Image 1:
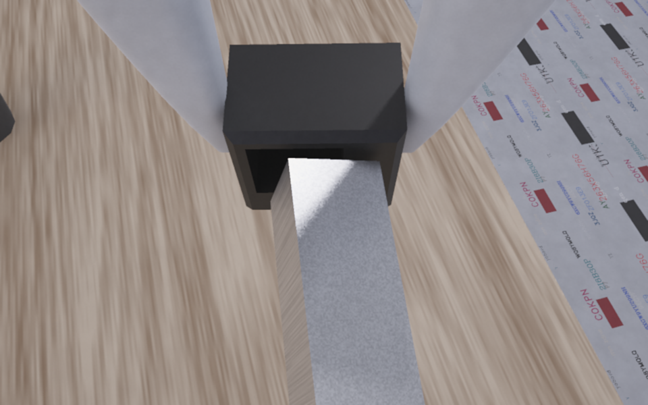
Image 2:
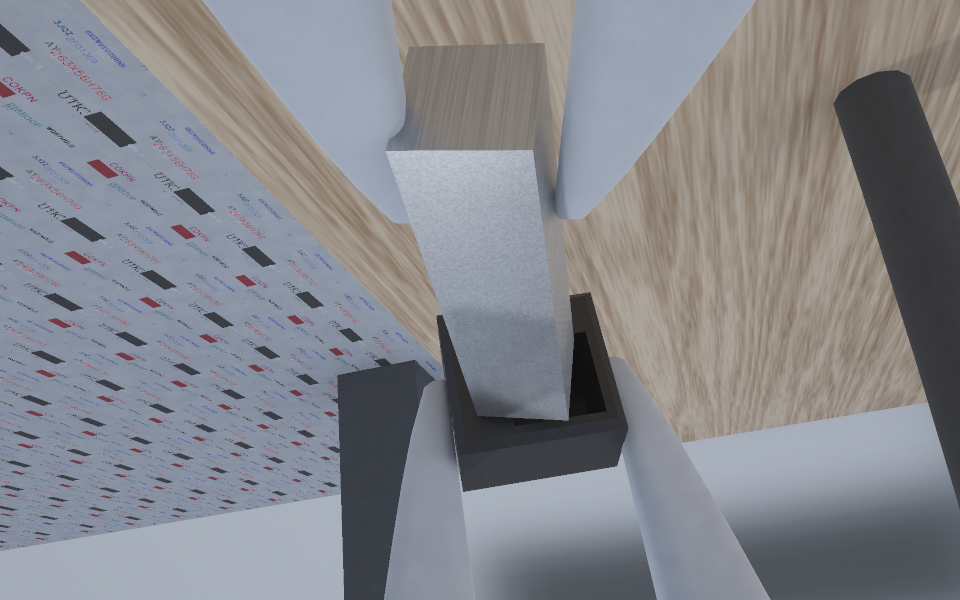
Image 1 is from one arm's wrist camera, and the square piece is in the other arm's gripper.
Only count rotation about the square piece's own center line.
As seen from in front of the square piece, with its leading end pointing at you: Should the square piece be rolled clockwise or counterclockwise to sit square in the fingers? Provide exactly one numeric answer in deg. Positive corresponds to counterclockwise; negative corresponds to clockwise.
-7
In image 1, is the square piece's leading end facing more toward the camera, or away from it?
away
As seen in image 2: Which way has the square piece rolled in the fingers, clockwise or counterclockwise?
clockwise
